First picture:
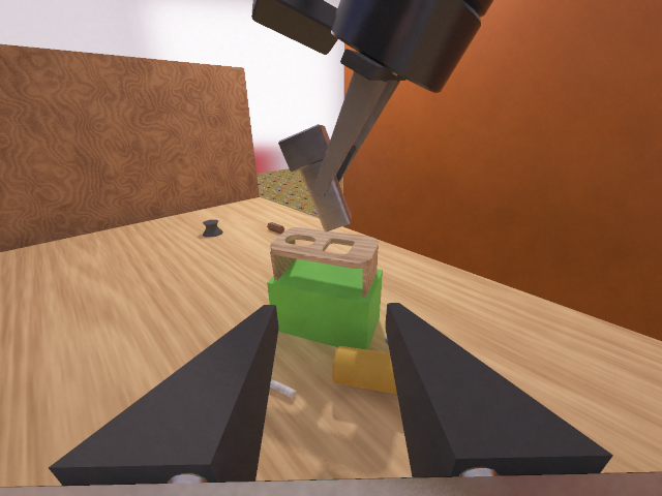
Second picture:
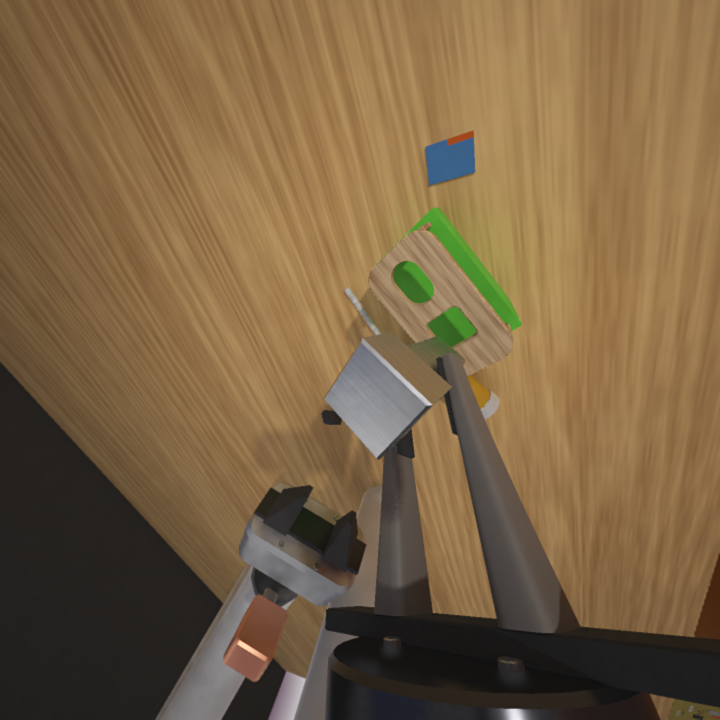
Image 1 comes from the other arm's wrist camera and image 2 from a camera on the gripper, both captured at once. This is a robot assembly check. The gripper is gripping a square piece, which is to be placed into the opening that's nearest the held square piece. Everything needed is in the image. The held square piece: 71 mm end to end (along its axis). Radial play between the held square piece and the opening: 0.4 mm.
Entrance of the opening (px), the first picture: (338, 245)
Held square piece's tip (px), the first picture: (338, 224)
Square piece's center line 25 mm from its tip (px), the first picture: (326, 194)
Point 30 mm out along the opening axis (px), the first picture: (337, 212)
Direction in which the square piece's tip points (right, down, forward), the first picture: [0.36, 0.88, 0.30]
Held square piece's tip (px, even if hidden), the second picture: (438, 361)
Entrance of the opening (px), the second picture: (450, 330)
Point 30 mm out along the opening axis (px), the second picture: (444, 355)
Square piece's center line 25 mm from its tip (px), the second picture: (421, 371)
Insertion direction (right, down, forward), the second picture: [0.36, -0.51, 0.79]
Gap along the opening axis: 23.7 mm
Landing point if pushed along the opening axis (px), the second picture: (443, 342)
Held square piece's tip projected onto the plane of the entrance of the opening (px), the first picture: (339, 250)
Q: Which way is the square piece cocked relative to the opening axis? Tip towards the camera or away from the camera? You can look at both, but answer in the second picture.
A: Away
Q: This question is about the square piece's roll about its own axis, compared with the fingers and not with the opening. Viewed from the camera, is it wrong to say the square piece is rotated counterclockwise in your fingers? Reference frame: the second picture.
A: No
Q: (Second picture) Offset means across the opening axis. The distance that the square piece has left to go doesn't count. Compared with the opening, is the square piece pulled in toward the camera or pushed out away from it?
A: Pushed out
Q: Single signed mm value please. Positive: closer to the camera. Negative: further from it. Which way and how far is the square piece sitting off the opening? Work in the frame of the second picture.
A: -8.4
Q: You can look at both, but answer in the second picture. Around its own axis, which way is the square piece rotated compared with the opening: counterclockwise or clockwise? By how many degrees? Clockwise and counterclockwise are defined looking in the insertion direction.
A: 17° counterclockwise
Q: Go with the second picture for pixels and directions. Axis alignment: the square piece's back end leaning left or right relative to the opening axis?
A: Left
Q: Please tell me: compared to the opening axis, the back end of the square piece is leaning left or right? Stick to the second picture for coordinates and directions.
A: Left
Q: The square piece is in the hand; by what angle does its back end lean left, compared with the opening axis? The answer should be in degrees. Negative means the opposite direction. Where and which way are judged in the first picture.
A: 19
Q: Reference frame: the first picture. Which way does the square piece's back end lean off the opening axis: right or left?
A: Left
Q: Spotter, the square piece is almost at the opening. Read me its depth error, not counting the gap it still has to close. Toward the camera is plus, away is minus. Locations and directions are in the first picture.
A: +8.7 mm
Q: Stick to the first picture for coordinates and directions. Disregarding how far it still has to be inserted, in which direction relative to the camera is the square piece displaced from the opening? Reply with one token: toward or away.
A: toward
